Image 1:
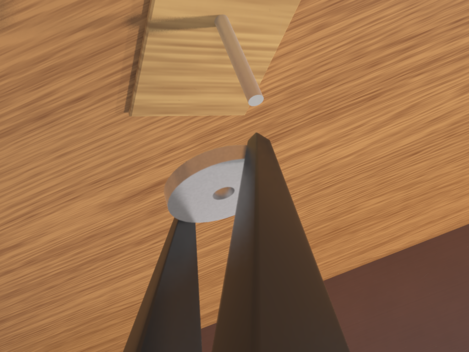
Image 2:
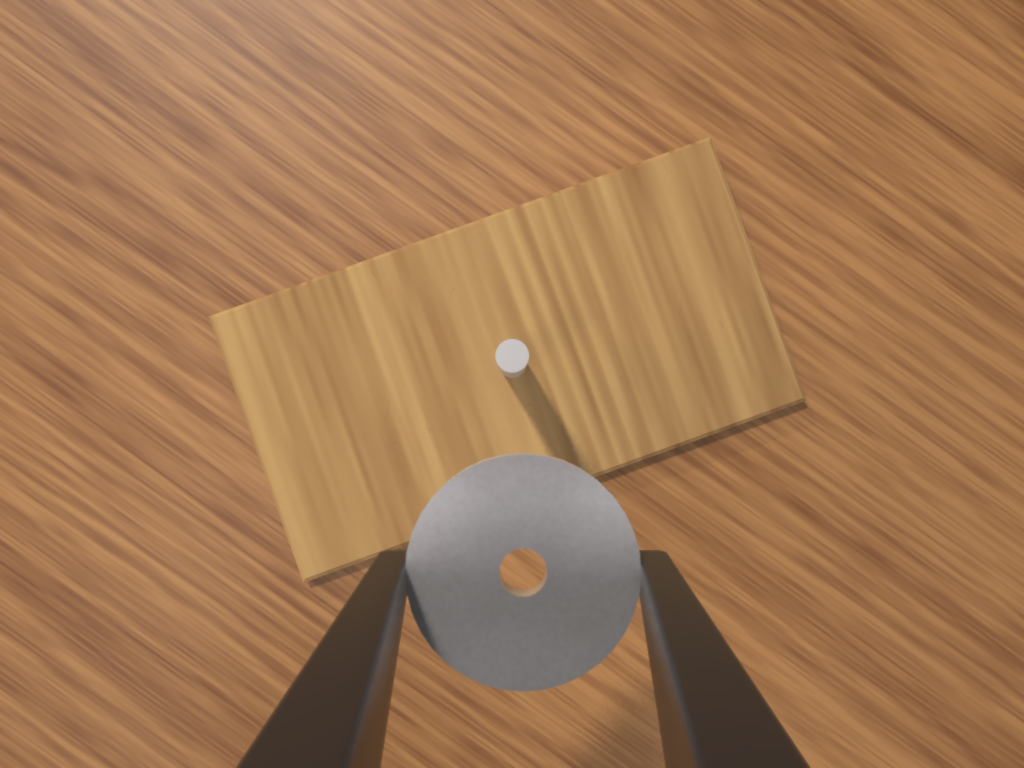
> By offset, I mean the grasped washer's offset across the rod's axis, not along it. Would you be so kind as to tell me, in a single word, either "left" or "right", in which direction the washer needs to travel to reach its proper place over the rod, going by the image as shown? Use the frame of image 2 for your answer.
left

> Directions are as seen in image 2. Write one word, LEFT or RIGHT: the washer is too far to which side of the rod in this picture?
RIGHT

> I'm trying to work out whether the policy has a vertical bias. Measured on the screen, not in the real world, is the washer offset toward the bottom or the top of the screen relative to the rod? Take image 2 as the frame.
Bottom

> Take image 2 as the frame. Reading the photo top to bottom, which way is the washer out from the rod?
Toward the bottom

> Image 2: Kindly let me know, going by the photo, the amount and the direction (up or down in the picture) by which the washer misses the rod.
Down, 31.4 mm
